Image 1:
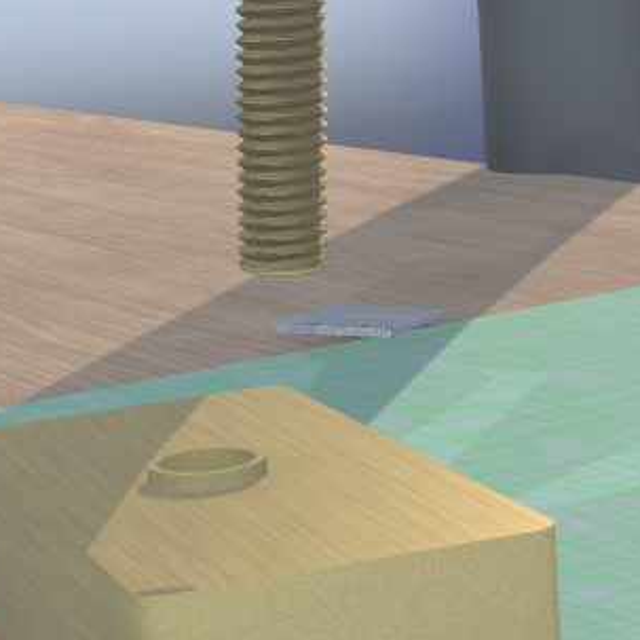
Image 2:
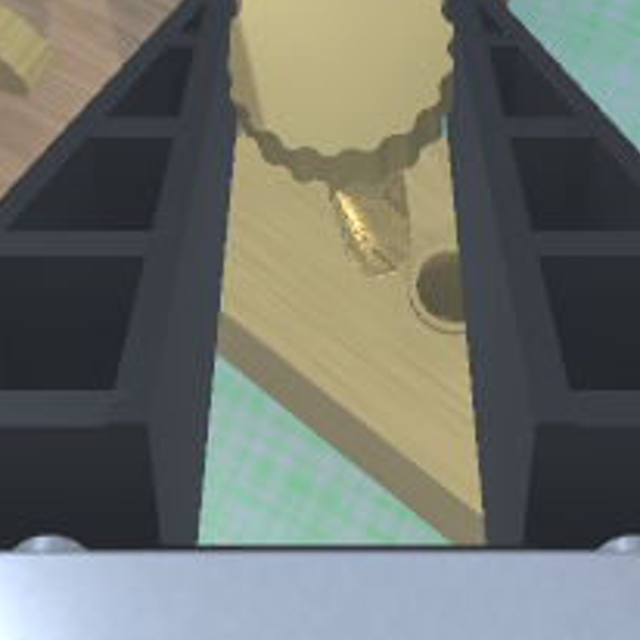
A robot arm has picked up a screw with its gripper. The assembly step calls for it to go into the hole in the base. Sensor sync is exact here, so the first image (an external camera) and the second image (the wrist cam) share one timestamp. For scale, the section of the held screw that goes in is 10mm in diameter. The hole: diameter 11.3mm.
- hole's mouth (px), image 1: [206, 460]
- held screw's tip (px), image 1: [282, 267]
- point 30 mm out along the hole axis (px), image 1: [182, 196]
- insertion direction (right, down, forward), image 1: [0.08, 0.96, 0.28]
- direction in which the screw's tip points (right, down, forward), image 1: [0.01, 0.94, 0.34]
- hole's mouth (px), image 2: [452, 286]
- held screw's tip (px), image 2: [378, 243]
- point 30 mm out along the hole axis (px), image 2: [468, 219]
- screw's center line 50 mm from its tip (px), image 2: [346, 87]
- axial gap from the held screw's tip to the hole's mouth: 0.0222 m
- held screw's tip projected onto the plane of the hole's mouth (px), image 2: [375, 291]
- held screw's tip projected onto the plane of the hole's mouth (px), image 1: [298, 465]

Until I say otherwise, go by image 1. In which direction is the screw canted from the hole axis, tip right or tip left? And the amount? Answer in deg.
left, 4°

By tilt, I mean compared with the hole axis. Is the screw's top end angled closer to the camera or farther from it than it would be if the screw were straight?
It's angled closer to the camera.

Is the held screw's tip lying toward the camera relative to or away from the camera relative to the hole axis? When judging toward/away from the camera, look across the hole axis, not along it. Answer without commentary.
toward

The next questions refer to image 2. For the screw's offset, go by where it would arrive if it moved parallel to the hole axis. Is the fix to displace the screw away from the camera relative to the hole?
Yes

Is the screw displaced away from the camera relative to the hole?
No
